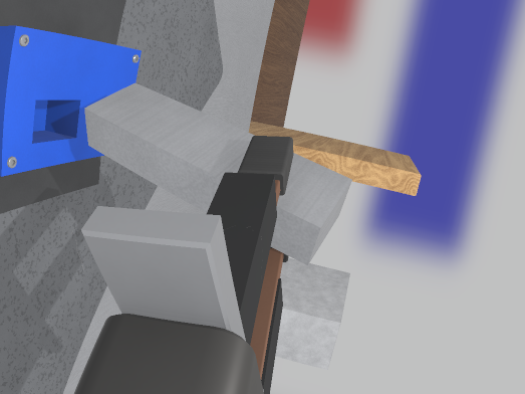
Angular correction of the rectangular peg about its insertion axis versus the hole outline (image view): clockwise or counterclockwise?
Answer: clockwise
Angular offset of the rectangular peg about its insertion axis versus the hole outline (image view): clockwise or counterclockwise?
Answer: counterclockwise
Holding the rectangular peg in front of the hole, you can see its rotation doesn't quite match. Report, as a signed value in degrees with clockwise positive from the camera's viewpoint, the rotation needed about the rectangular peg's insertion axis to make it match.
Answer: +25 degrees
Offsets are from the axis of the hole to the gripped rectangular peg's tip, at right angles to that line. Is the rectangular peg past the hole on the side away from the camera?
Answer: Yes
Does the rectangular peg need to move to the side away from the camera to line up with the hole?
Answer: No
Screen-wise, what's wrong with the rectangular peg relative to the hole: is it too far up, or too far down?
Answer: It's too far up on the screen.
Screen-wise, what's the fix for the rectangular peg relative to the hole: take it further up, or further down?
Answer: Take it further down on the screen.
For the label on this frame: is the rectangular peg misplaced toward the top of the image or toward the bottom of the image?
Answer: Top
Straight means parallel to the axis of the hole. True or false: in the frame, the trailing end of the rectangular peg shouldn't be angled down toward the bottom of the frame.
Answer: True
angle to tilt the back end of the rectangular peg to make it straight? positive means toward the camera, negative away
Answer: -5°
